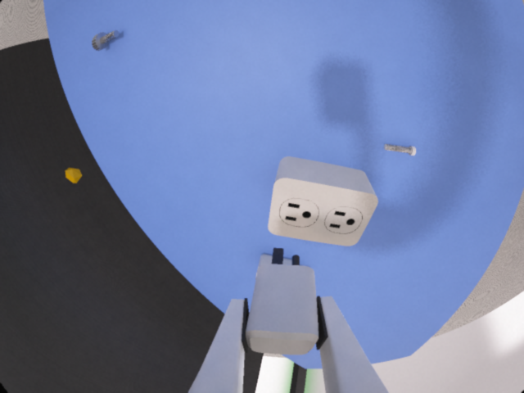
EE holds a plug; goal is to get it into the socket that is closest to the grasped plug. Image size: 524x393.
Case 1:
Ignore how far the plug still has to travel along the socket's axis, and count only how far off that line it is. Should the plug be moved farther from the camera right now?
No

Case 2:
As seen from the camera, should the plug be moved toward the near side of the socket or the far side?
near

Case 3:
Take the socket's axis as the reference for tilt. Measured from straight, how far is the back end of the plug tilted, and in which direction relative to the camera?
7°, toward the camera

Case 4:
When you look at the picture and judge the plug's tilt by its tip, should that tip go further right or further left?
The tip should go further right.

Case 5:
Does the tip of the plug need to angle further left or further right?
Further right

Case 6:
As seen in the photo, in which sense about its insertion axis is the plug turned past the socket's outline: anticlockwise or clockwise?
anticlockwise

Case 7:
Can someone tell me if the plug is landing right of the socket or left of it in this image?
It's landing left of it.

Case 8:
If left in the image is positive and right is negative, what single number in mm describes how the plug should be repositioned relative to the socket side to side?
-5.8 mm
